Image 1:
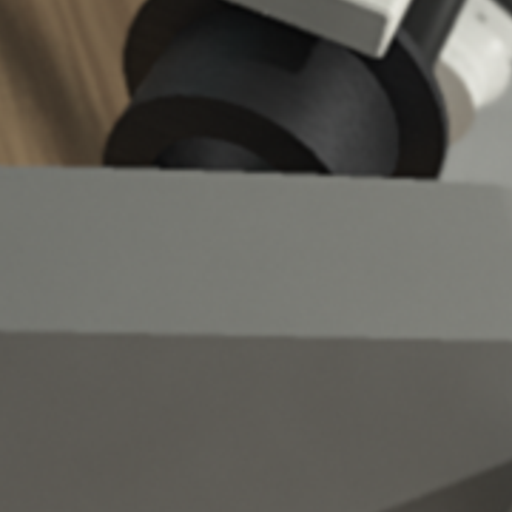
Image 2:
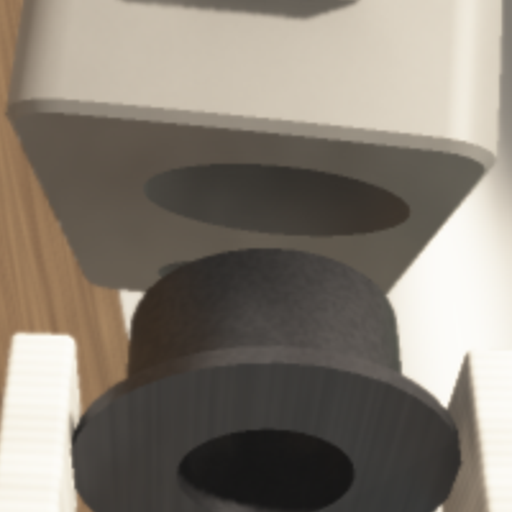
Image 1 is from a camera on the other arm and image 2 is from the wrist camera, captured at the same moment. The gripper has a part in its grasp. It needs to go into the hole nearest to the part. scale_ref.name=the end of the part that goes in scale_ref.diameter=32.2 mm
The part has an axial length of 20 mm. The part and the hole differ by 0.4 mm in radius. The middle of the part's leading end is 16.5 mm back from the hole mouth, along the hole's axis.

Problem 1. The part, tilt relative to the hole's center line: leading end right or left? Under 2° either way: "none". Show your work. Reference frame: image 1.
Leading end at (225, 203)
10 mm back along its center line: (257, 149)
If it were straight, that would be at (216, 145)
The difference has a component of 39.5 px right
At about 8.17 px/mm, that's 39.5 / 8.17 = 4.8 mm
Its back end leans asin(4.8 / 10) = 29° that way, so its leading end points left
Answer: left
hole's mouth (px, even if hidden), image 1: (242, 311)
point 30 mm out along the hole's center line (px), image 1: (212, 125)
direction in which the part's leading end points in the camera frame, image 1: [-0.49, 0.71, -0.50]
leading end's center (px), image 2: (263, 336)
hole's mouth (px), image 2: (276, 203)
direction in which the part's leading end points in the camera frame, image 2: [0.00, -0.78, 0.63]
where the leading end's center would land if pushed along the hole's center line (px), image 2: (276, 203)
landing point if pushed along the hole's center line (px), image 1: (243, 312)
